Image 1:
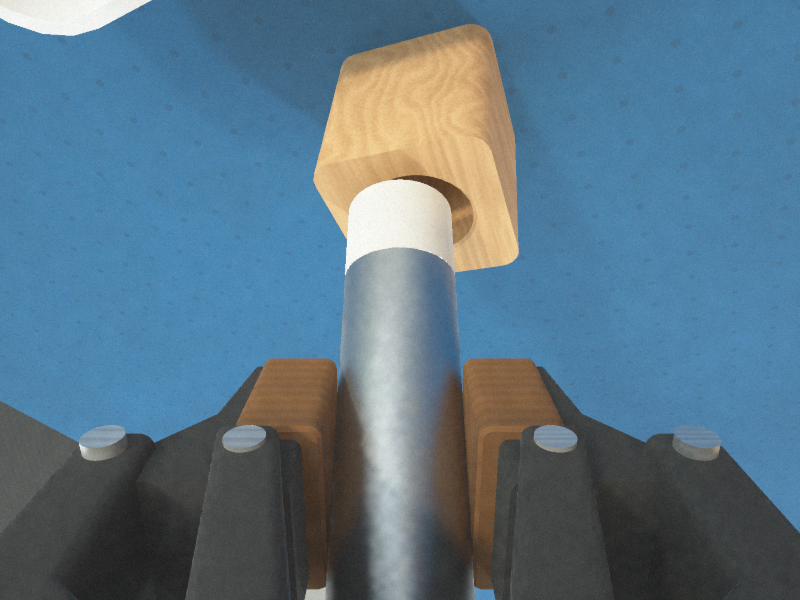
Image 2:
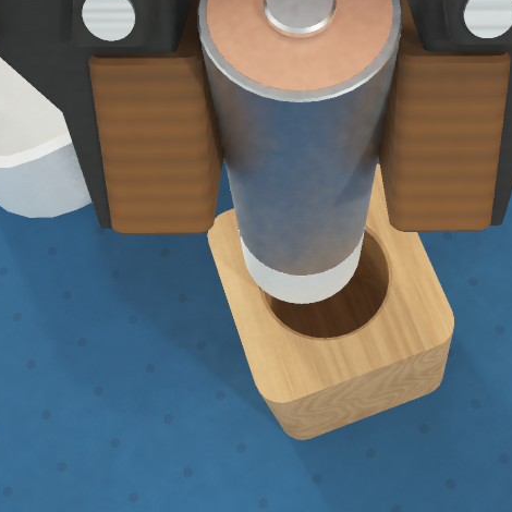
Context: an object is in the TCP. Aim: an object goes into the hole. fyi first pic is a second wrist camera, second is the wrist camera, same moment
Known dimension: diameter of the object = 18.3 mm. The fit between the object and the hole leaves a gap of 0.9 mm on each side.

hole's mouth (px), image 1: (419, 218)
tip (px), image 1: (400, 214)
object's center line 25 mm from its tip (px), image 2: (301, 185)
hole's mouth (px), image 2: (325, 274)
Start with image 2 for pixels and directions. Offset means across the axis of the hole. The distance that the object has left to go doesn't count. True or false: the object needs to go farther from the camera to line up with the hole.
False
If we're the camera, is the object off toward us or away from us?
away from us
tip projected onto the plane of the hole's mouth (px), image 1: (401, 203)
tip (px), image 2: (301, 247)
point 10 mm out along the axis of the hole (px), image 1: (415, 259)
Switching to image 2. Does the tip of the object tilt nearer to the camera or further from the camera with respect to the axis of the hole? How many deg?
3.5° further
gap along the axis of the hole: 0.003 m
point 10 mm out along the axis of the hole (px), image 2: (320, 252)
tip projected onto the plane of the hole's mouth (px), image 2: (303, 254)
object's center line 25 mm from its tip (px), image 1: (400, 335)
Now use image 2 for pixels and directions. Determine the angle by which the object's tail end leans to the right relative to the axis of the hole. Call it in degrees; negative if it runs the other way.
+4.6
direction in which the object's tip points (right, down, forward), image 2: [-0.01, 0.37, 0.93]
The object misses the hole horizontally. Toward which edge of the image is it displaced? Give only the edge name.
left
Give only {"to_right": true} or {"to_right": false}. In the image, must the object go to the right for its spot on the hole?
{"to_right": true}
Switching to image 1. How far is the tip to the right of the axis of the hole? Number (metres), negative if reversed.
-0.004
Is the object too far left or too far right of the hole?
left
